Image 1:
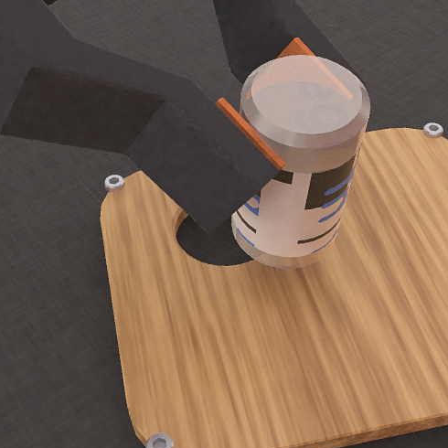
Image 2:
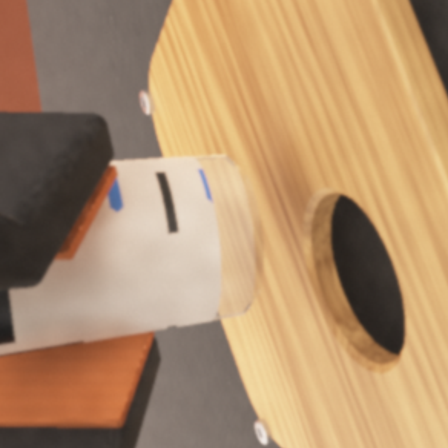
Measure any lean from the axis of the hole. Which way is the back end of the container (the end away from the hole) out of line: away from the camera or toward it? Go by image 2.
Away from the camera
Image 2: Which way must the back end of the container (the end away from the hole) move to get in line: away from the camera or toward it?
Toward it
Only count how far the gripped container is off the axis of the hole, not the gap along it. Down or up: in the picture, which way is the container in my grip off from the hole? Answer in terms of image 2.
up
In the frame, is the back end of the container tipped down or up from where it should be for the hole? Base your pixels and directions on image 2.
up
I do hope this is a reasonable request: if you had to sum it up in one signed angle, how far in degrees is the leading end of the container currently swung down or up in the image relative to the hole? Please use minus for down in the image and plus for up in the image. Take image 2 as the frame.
-10°
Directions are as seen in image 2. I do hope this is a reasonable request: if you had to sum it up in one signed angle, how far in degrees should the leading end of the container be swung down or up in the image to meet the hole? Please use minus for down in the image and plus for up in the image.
+10°
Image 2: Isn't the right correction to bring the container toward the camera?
Yes
